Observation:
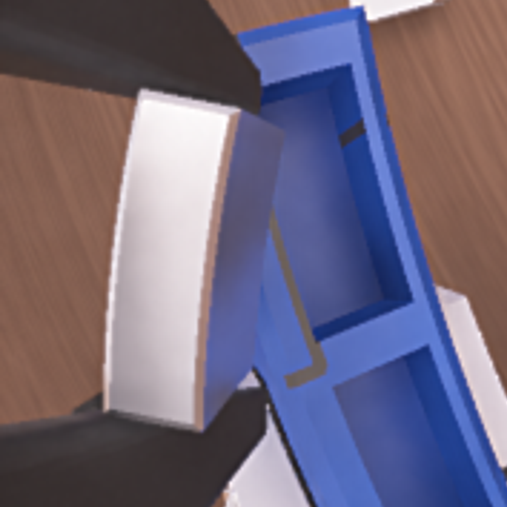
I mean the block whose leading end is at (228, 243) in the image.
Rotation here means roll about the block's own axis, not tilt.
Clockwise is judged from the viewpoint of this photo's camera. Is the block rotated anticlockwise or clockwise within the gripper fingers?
clockwise
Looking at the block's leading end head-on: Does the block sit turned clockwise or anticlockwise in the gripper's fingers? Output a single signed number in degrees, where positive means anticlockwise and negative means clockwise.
11
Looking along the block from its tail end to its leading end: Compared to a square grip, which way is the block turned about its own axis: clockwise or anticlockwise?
clockwise
